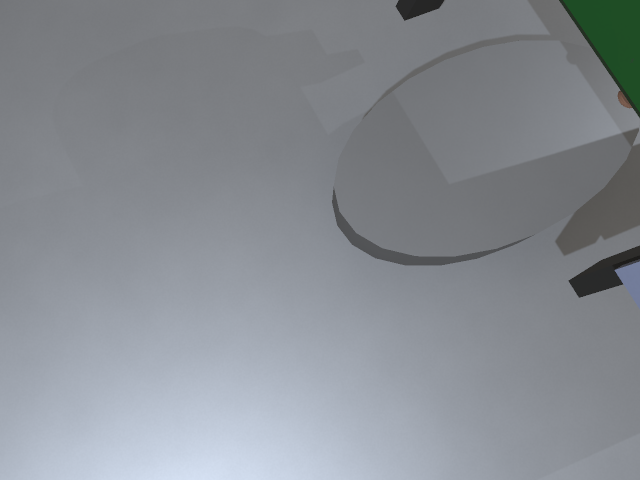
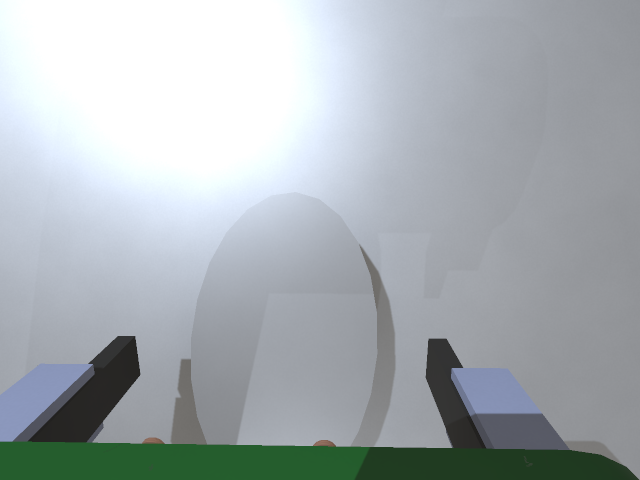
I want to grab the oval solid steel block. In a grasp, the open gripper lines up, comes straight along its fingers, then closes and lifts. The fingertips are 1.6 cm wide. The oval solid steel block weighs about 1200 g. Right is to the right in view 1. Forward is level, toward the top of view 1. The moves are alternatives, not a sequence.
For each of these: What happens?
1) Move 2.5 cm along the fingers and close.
It's held firmly, and lifts cleanly.
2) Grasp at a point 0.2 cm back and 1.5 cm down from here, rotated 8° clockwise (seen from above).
It's held firmly, and lifts cleanly.
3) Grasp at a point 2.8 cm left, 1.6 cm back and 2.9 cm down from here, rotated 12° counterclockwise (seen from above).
A finger hits the table on the way in.
